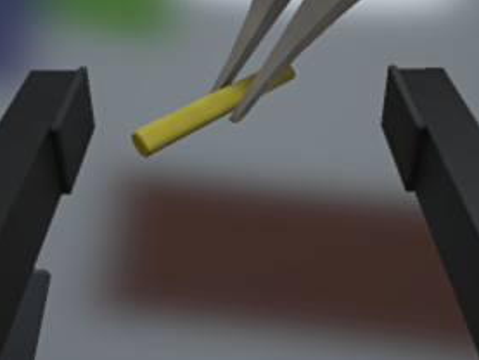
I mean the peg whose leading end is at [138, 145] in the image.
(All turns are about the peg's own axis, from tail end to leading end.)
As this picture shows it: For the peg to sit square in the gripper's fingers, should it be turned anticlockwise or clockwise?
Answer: anticlockwise

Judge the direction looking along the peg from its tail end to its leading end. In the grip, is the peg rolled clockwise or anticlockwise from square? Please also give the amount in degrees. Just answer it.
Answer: 18° anticlockwise
